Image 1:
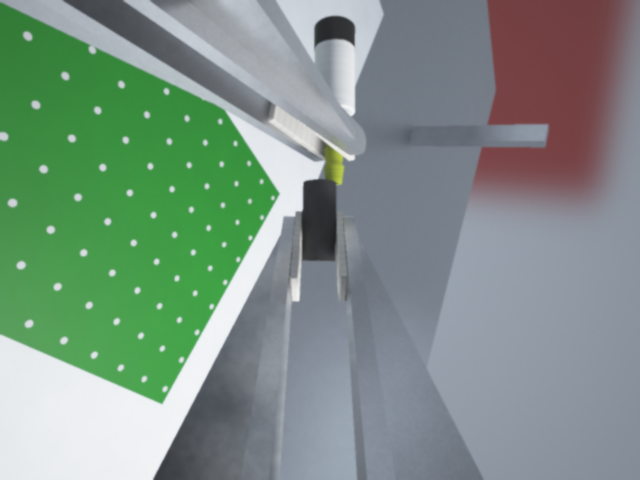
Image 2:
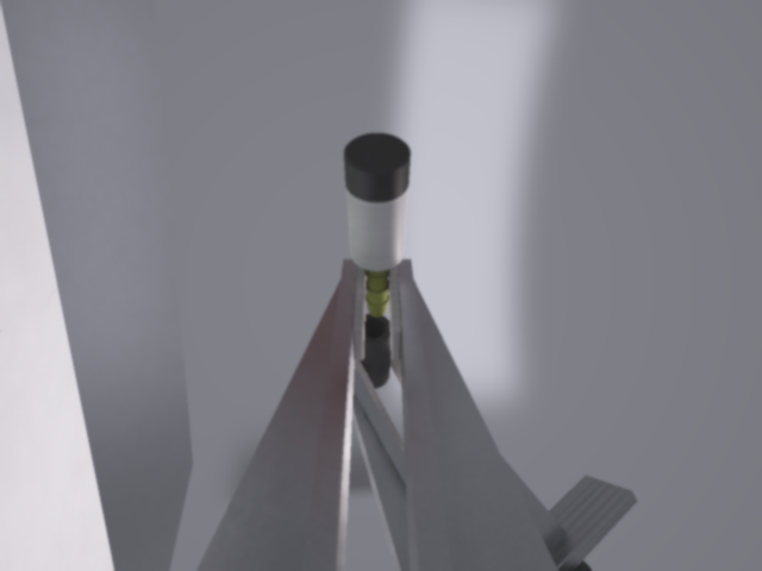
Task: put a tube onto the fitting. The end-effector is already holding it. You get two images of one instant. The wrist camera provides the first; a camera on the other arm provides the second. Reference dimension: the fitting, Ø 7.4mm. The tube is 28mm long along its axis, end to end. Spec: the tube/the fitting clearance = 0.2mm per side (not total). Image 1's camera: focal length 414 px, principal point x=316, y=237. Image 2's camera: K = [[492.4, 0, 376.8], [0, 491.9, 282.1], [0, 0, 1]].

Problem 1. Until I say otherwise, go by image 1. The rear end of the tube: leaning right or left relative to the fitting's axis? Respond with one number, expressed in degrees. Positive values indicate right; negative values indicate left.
-1

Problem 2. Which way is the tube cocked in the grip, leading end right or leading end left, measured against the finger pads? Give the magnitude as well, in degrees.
right, 1 degree

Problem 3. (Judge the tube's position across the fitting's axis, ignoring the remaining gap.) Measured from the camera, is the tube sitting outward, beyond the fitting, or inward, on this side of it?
Inward

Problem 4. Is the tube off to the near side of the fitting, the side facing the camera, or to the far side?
near

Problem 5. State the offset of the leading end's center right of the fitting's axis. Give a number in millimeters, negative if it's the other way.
-5.0

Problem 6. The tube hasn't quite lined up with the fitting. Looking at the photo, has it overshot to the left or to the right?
It has overshot to the left.

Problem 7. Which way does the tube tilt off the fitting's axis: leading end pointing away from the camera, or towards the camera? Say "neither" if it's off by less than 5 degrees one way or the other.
neither

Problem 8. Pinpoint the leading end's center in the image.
x=319, y=182

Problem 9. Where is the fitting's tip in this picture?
x=333, y=183

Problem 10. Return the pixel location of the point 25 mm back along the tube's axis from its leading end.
x=318, y=253

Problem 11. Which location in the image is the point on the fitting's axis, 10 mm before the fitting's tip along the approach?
x=333, y=210

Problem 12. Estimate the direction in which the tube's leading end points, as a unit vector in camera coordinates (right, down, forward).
[0.02, -1.00, 0.07]

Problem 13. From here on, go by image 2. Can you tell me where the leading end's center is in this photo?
x=373, y=327

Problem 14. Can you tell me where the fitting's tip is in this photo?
x=377, y=309

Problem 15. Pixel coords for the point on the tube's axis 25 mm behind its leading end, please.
x=372, y=369

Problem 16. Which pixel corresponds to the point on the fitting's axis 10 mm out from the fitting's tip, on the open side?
x=377, y=327

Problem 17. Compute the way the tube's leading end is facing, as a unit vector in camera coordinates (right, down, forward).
[0.01, -0.65, -0.76]

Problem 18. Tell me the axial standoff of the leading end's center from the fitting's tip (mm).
0.6 mm

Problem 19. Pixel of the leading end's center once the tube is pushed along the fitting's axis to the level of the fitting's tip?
x=373, y=326

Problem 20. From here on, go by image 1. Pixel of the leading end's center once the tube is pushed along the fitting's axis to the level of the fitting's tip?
x=319, y=180

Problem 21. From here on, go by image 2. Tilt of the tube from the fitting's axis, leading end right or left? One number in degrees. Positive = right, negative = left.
+1
